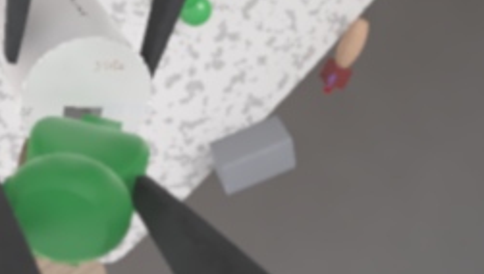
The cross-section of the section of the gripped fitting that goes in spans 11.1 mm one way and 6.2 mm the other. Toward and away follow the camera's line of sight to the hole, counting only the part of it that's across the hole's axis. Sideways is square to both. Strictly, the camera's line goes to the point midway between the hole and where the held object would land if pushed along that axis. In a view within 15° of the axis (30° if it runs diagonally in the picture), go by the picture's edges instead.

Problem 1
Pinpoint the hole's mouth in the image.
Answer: [81, 117]
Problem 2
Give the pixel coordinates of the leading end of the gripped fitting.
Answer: [102, 128]
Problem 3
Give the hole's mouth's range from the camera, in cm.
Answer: 19.4 cm
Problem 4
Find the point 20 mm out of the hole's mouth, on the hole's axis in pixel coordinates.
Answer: [100, 158]
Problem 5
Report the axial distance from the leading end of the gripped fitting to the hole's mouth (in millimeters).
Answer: 3.1
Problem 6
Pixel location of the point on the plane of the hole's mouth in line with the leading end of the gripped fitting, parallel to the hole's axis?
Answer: [99, 122]
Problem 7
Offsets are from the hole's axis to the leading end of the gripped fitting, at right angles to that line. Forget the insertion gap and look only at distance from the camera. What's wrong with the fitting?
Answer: Too far from the camera.
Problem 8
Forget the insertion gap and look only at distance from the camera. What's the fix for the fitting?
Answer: Move it toward the camera.
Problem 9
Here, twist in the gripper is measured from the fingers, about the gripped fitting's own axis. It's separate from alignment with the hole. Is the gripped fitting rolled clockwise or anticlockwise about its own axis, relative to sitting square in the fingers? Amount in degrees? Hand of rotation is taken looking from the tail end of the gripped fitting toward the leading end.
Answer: 4 degrees clockwise
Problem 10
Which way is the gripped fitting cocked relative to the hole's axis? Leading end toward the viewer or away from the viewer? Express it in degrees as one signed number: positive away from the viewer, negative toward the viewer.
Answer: 27
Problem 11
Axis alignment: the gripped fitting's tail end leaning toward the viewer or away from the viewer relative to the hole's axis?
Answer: Toward
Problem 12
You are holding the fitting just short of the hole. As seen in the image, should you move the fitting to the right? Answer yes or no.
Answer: No
